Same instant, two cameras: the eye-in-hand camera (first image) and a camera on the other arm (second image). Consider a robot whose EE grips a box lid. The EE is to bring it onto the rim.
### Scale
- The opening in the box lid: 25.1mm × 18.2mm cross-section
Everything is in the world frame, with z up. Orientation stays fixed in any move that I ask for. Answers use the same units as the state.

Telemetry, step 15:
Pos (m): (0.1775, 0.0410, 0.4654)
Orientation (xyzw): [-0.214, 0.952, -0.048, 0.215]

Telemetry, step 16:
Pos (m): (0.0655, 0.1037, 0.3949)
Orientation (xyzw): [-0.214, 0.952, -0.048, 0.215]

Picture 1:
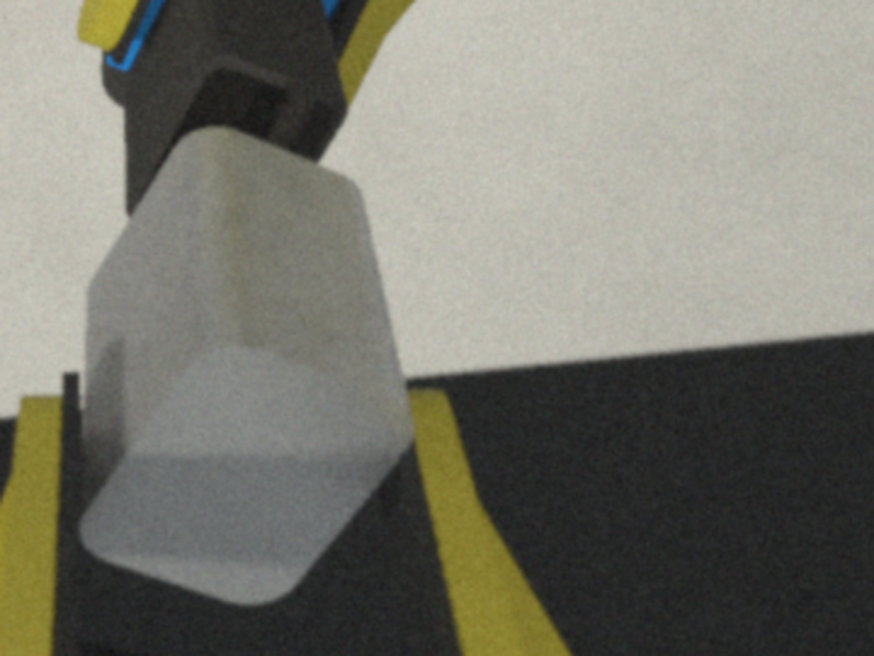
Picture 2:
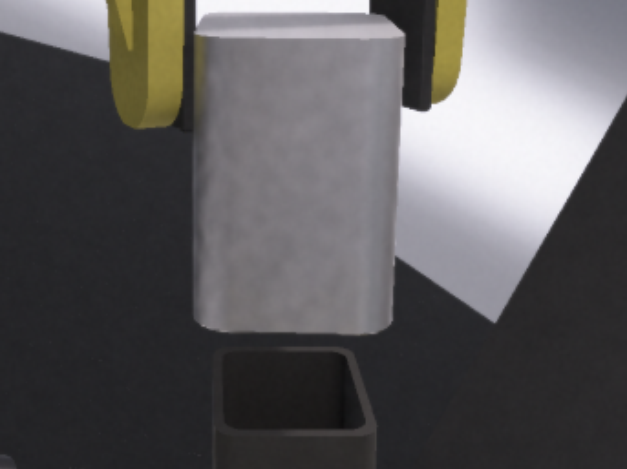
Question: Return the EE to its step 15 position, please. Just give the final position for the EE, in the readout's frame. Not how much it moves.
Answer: (0.1775, 0.0410, 0.4654)
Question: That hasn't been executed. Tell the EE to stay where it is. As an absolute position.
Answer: (0.0655, 0.1037, 0.3949)
